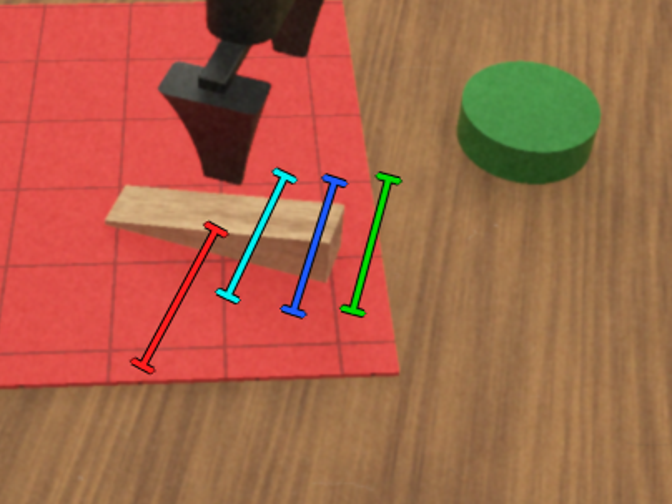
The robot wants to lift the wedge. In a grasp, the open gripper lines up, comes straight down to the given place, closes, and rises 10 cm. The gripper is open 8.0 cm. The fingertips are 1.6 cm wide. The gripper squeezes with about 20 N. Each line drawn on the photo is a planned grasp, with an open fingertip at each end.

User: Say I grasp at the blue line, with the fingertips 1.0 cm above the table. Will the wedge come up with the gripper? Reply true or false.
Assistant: true
